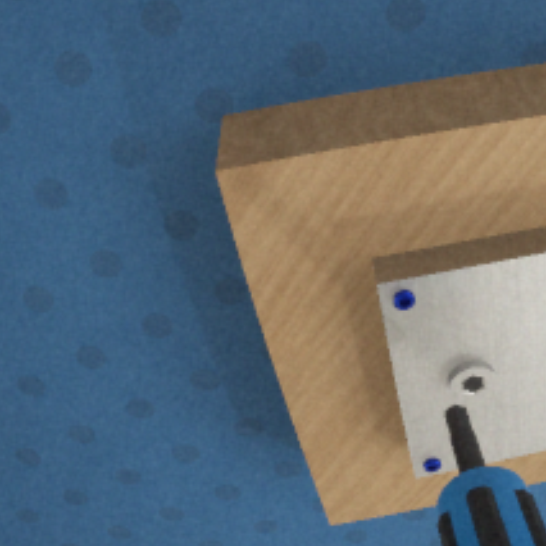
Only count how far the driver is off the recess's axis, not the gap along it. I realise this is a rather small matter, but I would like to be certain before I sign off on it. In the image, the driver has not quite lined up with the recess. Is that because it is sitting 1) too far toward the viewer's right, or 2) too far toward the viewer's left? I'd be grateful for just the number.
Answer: 2
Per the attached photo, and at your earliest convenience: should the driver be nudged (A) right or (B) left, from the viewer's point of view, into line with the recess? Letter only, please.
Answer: A
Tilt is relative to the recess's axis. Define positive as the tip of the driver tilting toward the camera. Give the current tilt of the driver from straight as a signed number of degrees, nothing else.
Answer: -13
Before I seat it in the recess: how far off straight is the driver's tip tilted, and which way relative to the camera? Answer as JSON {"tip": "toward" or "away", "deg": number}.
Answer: {"tip": "away", "deg": 13}
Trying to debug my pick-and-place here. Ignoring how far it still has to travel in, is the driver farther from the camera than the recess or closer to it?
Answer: Closer
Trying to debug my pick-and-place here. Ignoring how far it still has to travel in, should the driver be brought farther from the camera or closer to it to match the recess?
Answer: Farther
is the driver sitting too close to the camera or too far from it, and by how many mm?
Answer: too close to the camera, 4 mm
